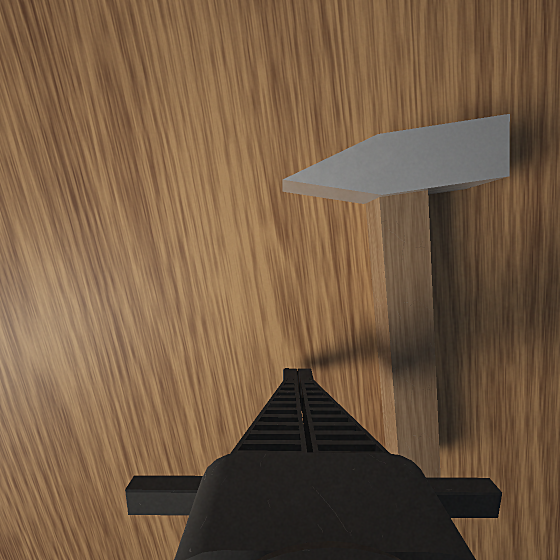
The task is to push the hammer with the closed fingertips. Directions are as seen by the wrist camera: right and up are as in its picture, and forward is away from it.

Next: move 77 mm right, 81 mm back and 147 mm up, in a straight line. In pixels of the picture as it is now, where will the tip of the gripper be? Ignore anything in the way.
(541, 31)

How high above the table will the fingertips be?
65 mm

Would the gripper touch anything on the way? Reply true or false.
false
